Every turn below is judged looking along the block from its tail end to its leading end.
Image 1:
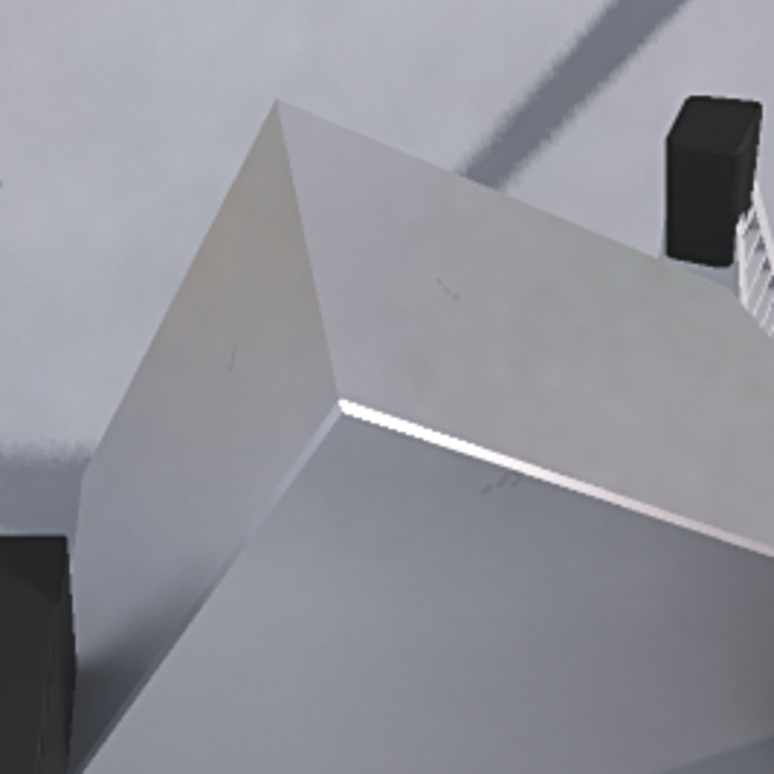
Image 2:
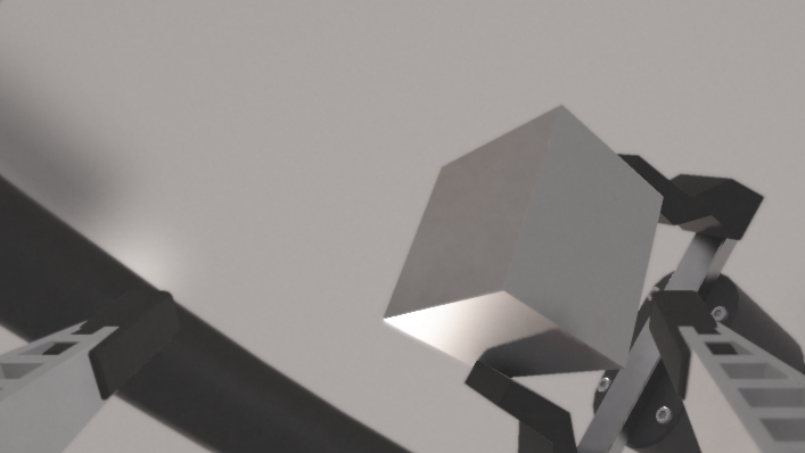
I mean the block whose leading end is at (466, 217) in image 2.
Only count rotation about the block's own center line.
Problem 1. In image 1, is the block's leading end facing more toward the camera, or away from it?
away
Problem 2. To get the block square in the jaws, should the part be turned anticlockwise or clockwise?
anticlockwise
